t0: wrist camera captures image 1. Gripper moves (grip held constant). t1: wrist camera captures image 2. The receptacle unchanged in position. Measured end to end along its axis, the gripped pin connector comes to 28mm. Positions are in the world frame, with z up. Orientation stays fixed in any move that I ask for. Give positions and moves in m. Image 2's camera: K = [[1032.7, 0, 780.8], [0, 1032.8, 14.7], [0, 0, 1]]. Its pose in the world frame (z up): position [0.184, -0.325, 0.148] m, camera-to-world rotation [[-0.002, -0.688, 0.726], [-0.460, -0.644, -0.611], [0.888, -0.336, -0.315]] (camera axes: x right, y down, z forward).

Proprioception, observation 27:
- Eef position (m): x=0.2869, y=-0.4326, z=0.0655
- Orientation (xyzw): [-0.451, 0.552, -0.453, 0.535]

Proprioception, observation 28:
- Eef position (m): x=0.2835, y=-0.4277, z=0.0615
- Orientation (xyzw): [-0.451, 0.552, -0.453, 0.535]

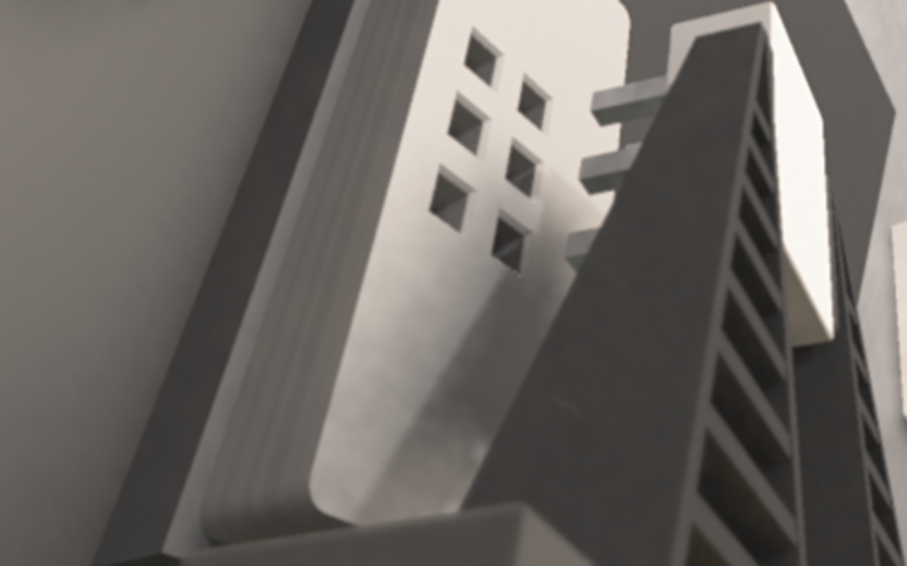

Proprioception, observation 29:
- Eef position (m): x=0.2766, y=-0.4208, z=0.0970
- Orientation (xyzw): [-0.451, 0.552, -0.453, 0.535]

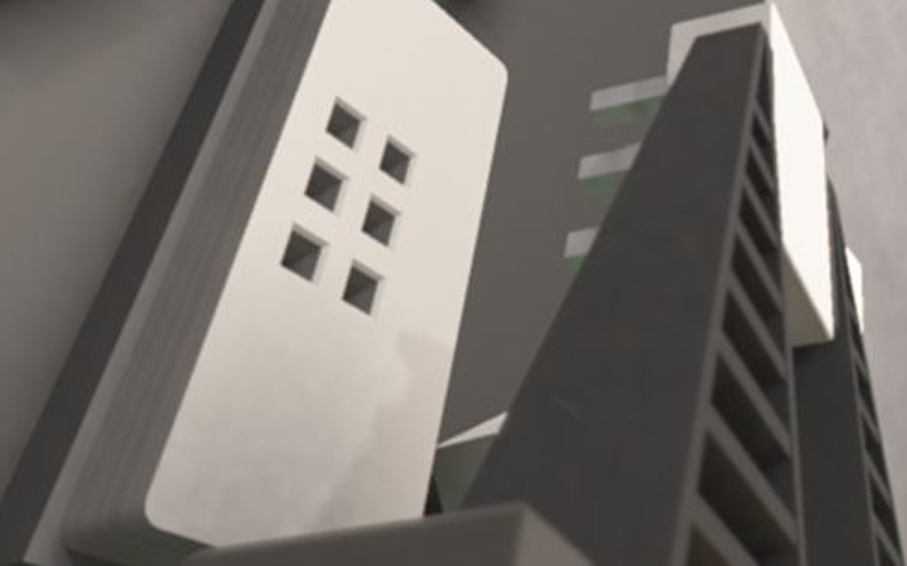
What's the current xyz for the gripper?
x=0.2766, y=-0.4208, z=0.0970
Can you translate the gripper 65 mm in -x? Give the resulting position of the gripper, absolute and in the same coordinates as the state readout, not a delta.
x=0.2116, y=-0.4208, z=0.0970
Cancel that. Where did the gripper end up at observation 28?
x=0.2835, y=-0.4277, z=0.0615
